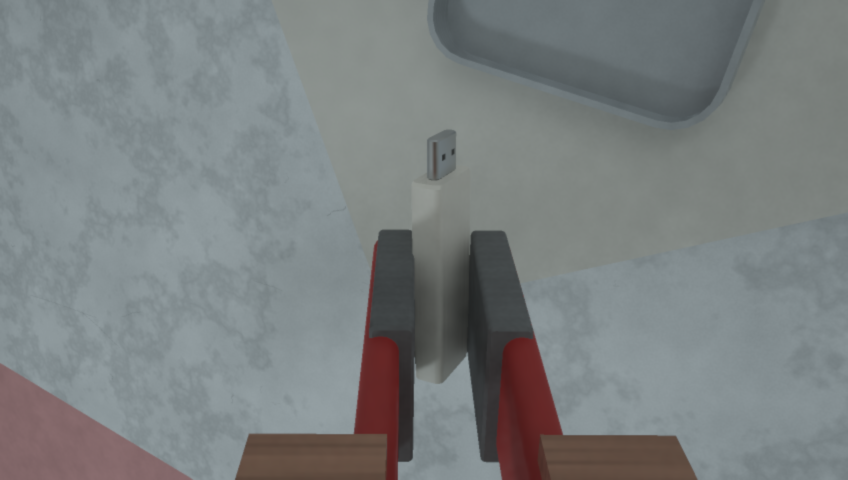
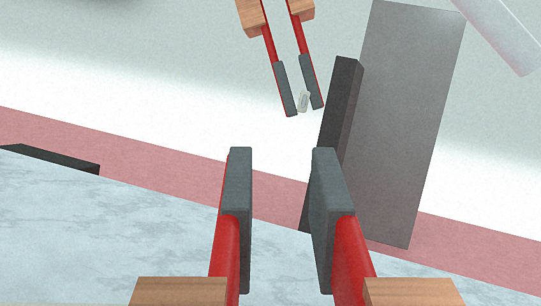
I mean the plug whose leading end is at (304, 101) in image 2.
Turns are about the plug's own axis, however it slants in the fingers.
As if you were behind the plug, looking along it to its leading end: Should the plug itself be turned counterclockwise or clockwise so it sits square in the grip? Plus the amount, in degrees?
Clockwise, 28 degrees
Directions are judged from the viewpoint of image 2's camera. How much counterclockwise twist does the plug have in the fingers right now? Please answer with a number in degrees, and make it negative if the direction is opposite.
-28
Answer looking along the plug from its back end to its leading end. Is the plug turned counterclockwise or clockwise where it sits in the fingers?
Counterclockwise
